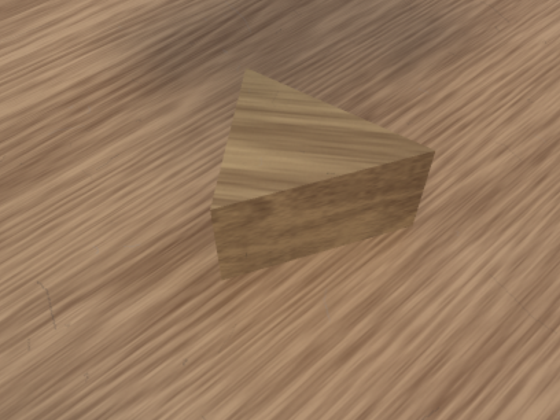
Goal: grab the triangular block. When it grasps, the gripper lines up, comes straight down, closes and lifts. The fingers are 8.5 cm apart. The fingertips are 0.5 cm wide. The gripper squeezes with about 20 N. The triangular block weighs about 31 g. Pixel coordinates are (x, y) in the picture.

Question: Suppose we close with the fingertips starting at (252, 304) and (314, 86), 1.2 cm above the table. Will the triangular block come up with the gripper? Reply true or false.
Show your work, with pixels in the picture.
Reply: Way in: clear.
The fingers overlap it by 2.3 cm from their tips.
Width at the pads: 4.1 cm
Once gripped, the pads press on it about 25° from head-on.
Weight: about 31 g
Center of mass: (295, 178), 0.4 cm horizontally from the middle of where it's gripped
The pads can hold that.
Answer: true
